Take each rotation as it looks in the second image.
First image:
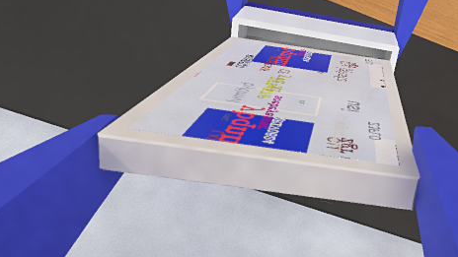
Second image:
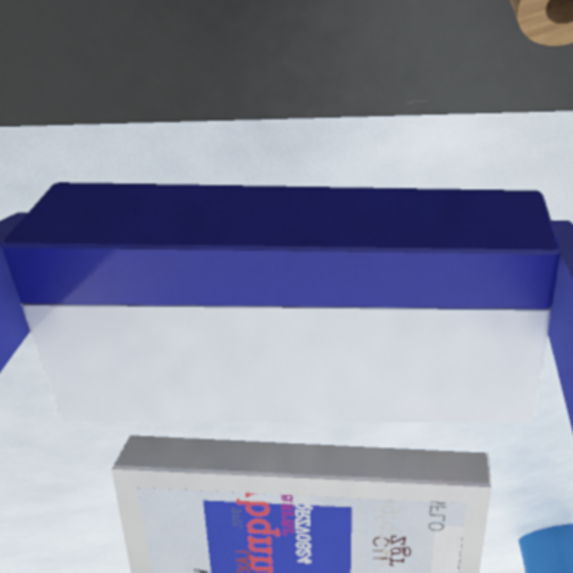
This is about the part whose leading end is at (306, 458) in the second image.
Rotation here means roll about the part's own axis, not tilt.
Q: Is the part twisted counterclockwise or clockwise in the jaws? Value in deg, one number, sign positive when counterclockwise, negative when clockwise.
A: 6

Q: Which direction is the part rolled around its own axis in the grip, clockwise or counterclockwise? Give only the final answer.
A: Counterclockwise
